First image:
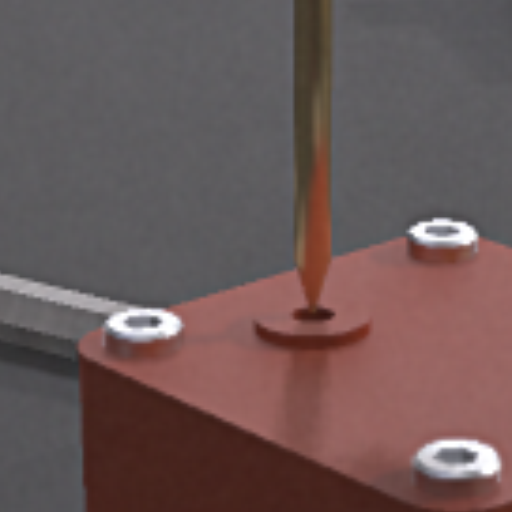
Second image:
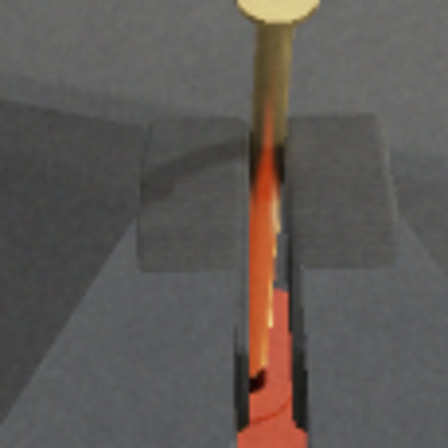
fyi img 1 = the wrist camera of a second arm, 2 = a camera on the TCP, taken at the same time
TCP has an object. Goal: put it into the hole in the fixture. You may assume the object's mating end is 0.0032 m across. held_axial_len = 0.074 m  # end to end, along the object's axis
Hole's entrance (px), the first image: (312, 314)
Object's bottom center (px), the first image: (312, 312)
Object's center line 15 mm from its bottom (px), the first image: (313, 145)
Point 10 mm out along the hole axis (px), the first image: (311, 205)
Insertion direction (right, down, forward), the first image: [-0.01, 0.93, 0.36]
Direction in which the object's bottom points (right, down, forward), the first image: [-0.02, 0.95, 0.32]
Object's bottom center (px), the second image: (251, 376)
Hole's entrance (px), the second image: (251, 377)
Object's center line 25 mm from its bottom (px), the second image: (258, 274)
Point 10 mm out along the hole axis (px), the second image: (249, 341)
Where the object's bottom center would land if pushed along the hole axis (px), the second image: (251, 377)
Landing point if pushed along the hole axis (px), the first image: (312, 314)

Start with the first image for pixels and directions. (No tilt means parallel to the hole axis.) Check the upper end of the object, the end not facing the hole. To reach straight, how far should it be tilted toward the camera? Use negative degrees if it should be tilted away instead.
3°

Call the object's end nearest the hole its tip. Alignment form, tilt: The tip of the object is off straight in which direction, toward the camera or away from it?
The tip is off straight by 3° toward the camera.

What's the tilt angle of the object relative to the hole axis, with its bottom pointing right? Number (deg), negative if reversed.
-1

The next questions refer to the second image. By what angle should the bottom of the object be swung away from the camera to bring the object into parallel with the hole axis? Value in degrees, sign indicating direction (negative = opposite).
1
